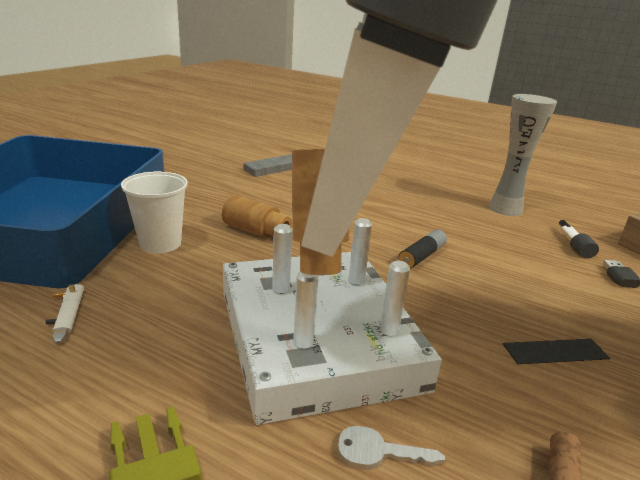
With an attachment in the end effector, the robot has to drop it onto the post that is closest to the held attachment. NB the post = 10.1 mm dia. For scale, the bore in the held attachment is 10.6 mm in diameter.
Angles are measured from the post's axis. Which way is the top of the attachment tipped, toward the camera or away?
away

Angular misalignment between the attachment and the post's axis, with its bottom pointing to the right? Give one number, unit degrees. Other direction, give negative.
4

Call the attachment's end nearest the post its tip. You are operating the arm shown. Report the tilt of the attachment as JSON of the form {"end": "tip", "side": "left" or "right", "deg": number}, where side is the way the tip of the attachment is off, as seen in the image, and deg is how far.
{"end": "tip", "side": "right", "deg": 4}

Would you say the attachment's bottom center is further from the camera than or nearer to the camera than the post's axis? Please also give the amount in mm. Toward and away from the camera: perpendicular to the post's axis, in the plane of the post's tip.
nearer, 6.8 mm

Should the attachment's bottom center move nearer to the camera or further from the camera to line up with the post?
further
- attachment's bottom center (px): x=320, y=271
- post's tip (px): x=307, y=273
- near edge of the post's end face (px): x=307, y=277
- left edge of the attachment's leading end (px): x=299, y=271
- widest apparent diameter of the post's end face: 16 px
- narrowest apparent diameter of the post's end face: 8 px
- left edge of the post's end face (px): x=299, y=273
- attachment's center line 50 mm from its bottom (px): x=321, y=156
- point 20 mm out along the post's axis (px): x=310, y=235
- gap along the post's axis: 5.8 mm
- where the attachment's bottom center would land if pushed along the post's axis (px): x=319, y=282
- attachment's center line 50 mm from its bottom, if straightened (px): x=329, y=163
